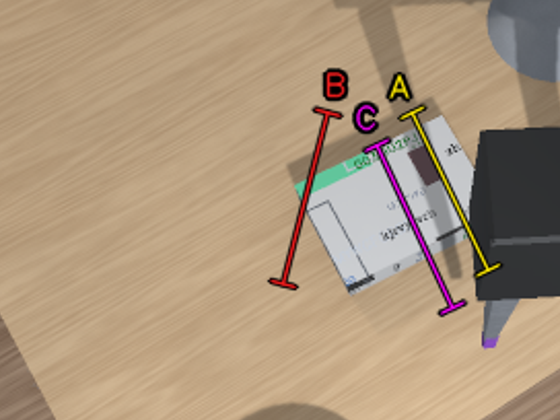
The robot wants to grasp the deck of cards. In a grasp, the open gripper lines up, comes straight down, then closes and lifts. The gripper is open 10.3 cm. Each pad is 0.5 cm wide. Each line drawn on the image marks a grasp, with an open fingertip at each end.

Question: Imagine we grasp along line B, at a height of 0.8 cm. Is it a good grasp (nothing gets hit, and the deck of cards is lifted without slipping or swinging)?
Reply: No
